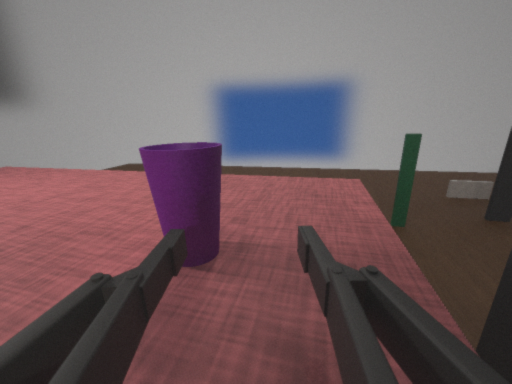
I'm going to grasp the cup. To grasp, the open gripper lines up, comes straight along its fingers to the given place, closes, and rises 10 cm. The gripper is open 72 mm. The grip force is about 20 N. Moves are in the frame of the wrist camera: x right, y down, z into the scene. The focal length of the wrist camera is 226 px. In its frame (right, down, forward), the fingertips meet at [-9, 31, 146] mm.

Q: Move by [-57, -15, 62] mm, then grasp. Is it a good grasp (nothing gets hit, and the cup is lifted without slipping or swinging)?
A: Yes.

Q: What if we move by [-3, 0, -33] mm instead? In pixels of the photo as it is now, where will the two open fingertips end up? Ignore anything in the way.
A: [159, 256] and [303, 252]

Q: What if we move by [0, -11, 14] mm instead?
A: [192, 221] and [293, 218]

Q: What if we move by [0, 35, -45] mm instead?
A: [155, 341] and [315, 336]
